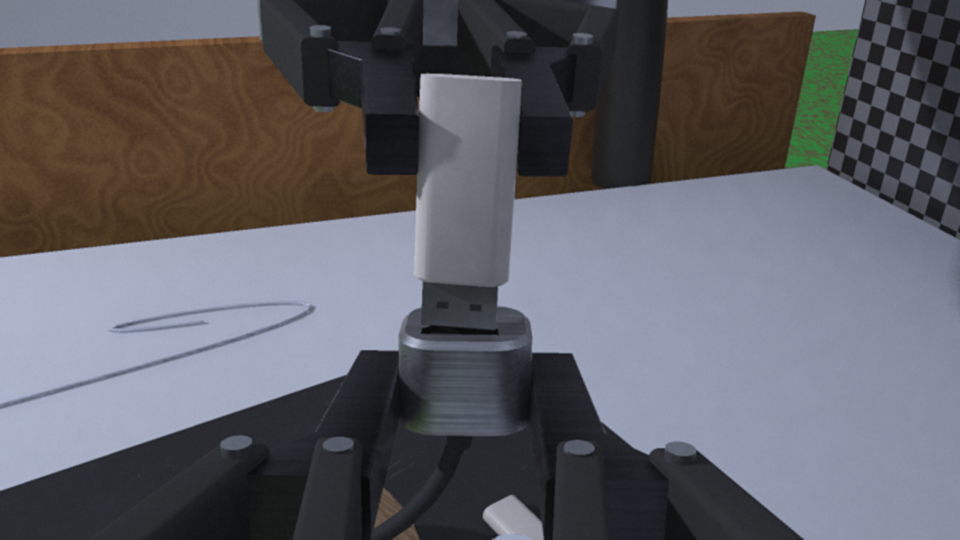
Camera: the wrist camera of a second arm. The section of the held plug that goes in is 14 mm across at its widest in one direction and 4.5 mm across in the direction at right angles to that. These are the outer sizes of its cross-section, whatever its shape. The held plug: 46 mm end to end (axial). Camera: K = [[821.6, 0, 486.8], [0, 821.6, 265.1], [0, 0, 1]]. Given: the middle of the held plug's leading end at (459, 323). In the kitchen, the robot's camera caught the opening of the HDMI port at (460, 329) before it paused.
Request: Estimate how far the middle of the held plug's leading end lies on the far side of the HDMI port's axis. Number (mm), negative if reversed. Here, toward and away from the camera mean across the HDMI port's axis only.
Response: -0.1

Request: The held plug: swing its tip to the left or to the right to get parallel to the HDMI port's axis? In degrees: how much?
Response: right, 2 degrees

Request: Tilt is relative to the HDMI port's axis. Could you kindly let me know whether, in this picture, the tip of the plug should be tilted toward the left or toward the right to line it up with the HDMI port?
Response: The tip should be tilted toward the right.

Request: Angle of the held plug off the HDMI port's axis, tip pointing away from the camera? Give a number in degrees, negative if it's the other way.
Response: 0
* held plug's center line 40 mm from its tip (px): (469, 110)
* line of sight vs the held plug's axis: 70 degrees
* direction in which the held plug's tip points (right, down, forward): [-0.05, 0.96, 0.28]
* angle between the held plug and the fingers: 78 degrees
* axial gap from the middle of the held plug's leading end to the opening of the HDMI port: 1.2 mm
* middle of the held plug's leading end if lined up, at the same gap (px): (460, 323)
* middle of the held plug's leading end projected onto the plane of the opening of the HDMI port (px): (459, 329)
